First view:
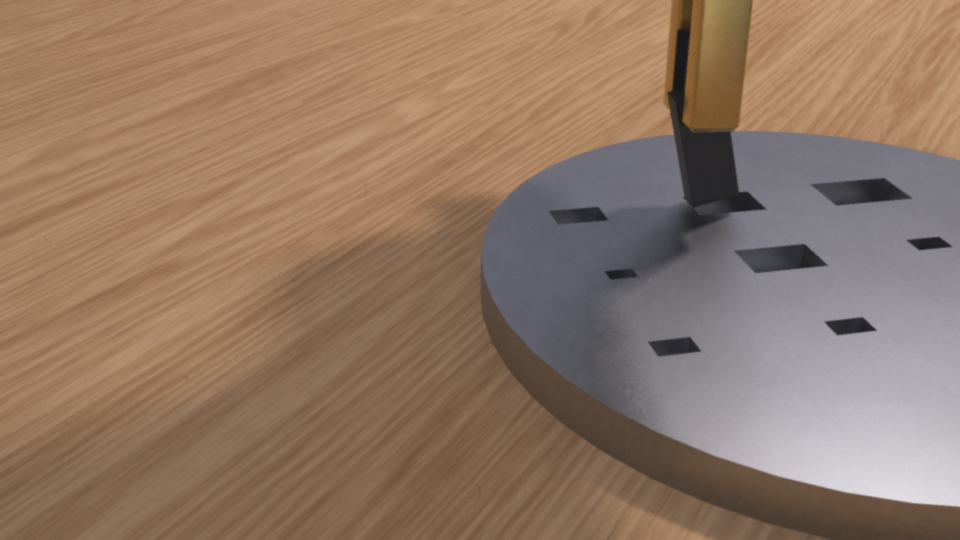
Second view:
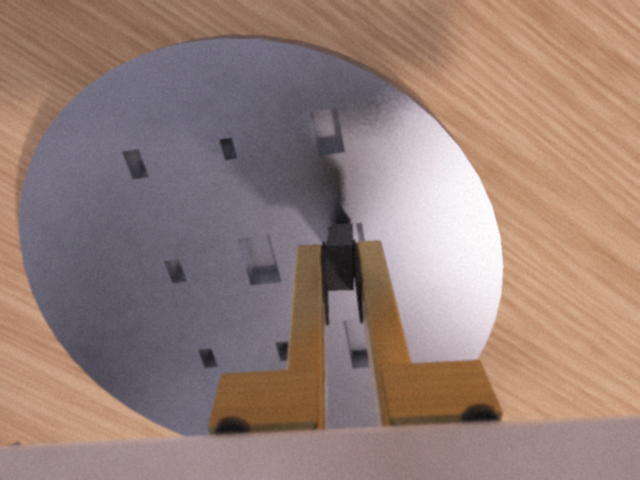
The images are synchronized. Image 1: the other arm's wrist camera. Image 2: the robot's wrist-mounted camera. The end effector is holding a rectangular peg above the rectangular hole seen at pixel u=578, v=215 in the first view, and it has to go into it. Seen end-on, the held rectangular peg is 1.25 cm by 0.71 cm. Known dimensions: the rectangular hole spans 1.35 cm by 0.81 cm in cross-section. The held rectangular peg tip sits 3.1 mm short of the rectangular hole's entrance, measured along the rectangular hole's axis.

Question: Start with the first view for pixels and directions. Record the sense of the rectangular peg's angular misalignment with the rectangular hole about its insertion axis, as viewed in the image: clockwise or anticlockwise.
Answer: clockwise
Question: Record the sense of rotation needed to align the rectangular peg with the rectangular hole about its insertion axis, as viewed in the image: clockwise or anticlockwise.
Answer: anticlockwise
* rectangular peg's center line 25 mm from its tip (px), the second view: [340, 263]
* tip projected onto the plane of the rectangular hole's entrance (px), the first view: [710, 206]
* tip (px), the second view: [342, 242]
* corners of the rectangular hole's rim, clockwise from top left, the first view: [548, 210], [598, 206], [608, 220], [557, 224]
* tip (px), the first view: [711, 195]
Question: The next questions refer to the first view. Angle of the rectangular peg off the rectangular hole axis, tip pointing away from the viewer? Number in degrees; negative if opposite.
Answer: 3.5
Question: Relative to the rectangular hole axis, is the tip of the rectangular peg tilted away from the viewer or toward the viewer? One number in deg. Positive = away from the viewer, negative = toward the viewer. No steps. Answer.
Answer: 3.5
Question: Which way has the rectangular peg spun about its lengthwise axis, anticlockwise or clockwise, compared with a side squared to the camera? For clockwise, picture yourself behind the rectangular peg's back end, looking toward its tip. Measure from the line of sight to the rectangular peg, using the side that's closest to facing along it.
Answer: anticlockwise
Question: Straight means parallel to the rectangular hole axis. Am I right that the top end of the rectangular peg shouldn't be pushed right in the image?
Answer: No
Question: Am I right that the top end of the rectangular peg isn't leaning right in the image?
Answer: Yes
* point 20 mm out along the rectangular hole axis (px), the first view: [584, 142]
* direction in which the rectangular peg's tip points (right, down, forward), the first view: [0.24, 0.84, 0.48]
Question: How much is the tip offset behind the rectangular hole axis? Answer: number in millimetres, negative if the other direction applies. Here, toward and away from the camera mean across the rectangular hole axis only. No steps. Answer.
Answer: 13.4
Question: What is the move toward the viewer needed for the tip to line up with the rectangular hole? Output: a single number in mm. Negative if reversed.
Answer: 13.4
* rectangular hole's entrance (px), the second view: [327, 132]
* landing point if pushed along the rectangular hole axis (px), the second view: [343, 238]
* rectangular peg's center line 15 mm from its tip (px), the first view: [703, 143]
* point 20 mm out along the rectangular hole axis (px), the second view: [322, 154]
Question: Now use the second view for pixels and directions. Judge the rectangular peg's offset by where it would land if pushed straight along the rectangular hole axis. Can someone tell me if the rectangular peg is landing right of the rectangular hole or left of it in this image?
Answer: It's landing right of it.
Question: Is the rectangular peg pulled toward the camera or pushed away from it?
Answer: pushed
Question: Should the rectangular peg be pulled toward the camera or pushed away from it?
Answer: pulled
